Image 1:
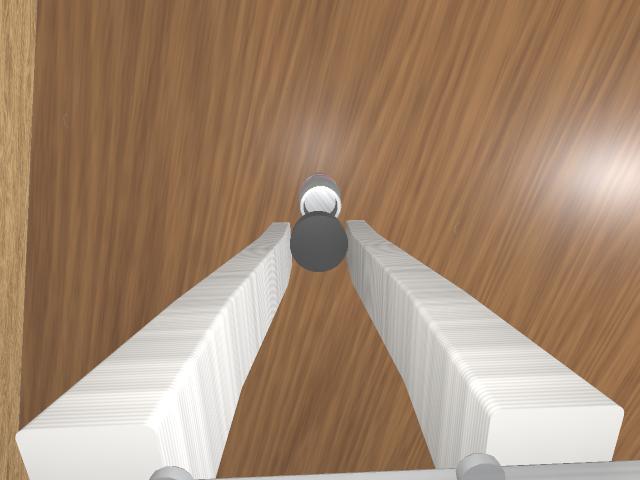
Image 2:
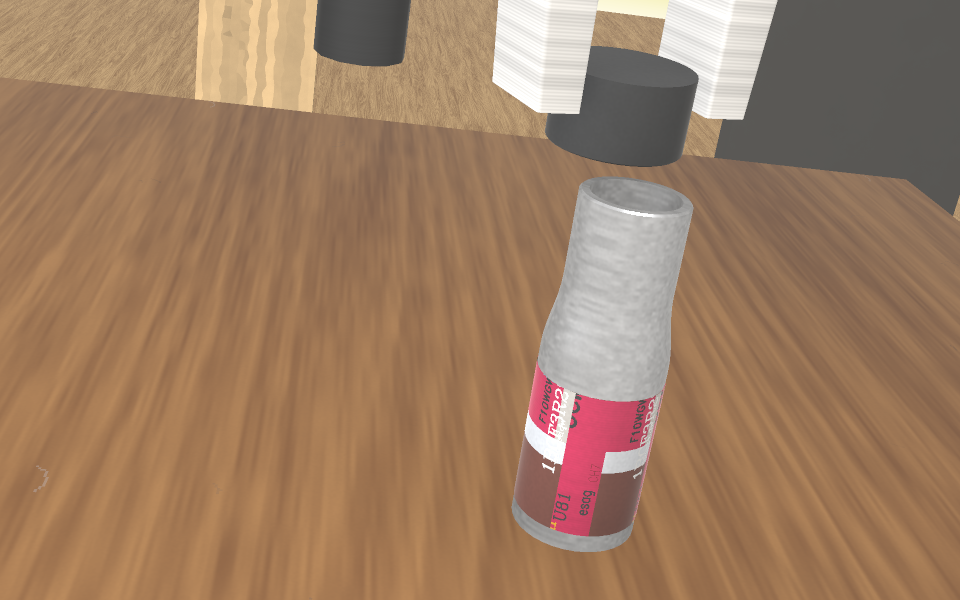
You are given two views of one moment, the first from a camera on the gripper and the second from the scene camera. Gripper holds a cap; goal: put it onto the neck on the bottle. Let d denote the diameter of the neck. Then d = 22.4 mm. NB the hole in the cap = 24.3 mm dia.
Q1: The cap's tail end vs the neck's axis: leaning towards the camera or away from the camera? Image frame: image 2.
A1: towards

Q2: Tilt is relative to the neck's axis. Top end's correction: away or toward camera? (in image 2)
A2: away

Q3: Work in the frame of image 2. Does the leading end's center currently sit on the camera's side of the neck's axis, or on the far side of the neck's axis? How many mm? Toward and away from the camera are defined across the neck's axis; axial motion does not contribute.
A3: far side, 14 mm

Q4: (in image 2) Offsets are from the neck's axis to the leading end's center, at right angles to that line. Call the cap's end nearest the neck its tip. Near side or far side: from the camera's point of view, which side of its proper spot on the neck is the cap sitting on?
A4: Far side
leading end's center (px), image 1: (318, 237)
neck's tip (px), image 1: (320, 206)
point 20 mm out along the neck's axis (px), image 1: (321, 213)
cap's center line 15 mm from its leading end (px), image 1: (319, 243)
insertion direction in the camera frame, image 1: [-0.02, -0.26, 0.96]
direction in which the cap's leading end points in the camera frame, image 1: [-0.04, -0.23, 0.97]
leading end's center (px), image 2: (613, 142)
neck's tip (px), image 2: (636, 194)
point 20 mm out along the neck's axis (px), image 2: (656, 93)
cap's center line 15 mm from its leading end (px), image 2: (627, 70)
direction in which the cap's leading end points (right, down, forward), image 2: [-0.13, 0.89, 0.44]
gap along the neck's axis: 6 mm
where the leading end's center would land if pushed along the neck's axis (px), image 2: (608, 169)
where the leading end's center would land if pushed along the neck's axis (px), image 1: (318, 234)
